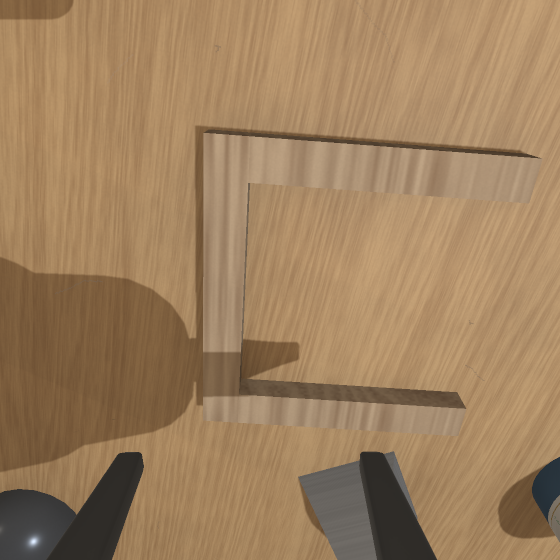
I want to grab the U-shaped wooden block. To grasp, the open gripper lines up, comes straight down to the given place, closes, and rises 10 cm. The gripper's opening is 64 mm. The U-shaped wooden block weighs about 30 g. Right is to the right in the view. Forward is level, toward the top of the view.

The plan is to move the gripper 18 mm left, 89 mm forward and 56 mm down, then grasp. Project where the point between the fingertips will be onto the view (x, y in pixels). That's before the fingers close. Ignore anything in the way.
(199, 124)

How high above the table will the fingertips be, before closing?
6 mm

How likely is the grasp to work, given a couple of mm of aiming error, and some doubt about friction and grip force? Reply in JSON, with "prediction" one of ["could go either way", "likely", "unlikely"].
{"prediction": "unlikely"}

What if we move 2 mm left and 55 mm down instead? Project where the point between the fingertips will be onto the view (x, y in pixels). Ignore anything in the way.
(255, 355)

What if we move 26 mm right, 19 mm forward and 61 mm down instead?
(324, 308)
